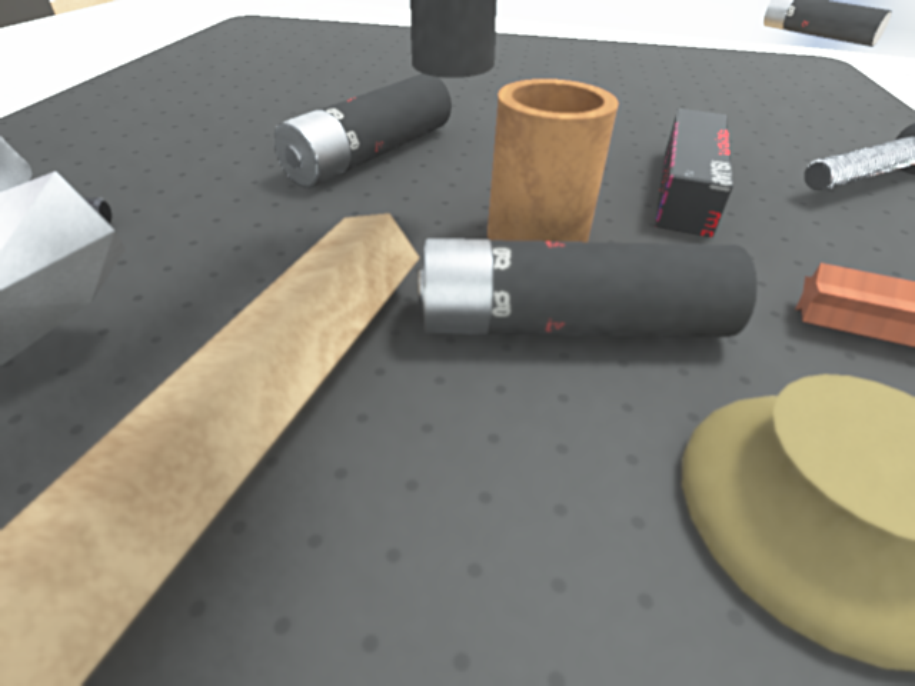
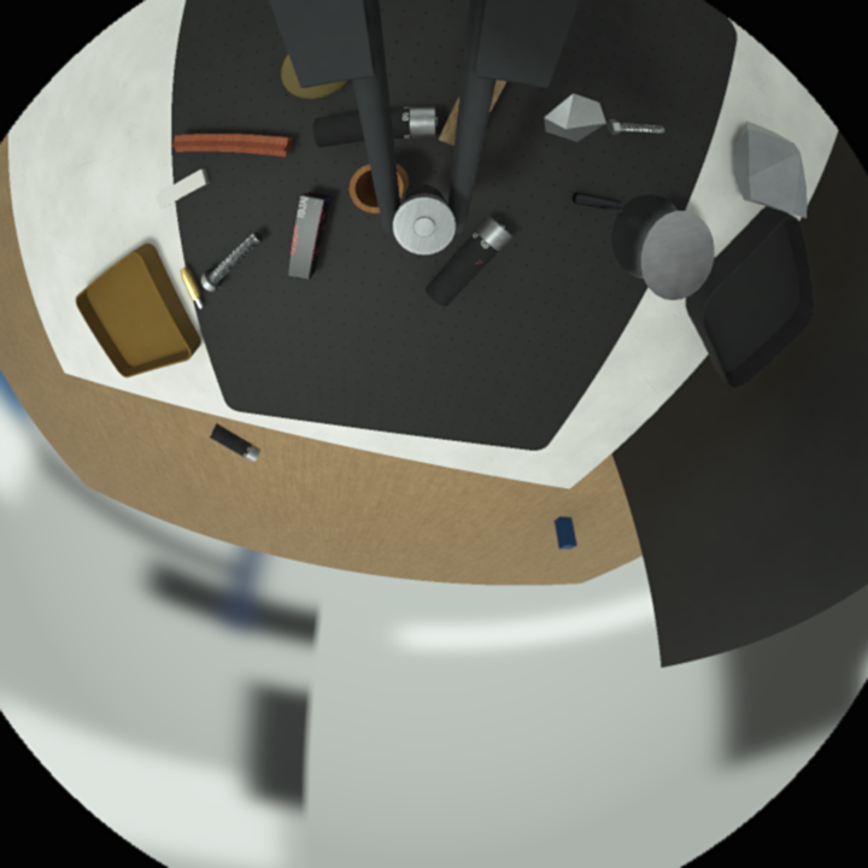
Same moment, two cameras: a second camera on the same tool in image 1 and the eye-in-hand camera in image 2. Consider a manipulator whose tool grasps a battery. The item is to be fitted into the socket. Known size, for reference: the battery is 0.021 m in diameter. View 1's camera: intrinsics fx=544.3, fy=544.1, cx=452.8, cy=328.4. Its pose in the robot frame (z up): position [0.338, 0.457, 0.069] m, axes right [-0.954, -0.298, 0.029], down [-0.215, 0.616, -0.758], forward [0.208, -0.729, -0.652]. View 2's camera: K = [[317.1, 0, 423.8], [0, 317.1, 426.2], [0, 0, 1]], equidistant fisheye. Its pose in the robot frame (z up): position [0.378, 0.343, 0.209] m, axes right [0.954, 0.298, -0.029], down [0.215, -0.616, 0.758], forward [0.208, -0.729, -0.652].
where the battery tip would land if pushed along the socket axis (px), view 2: (424, 201)
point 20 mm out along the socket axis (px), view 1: (571, 4)
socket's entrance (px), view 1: (557, 97)
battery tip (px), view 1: (453, 65)
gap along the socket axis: 4.4 mm
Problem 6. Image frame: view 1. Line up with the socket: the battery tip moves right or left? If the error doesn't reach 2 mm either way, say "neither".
right
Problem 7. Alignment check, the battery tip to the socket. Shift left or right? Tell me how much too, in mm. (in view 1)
26.7 mm right
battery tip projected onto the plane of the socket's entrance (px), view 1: (452, 83)
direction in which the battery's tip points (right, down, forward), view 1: [0.00, 0.74, 0.68]
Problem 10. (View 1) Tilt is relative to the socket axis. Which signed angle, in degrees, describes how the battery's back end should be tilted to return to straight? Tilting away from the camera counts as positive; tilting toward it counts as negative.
+2°
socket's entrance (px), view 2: (375, 188)
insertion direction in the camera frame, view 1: [-0.03, 0.76, 0.65]
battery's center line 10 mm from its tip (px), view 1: (453, 21)
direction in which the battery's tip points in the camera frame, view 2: [0.00, -0.74, 0.68]
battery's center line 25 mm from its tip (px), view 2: (424, 209)
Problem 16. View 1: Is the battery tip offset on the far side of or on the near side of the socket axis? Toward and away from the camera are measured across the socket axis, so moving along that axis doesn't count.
far side
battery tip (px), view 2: (424, 202)
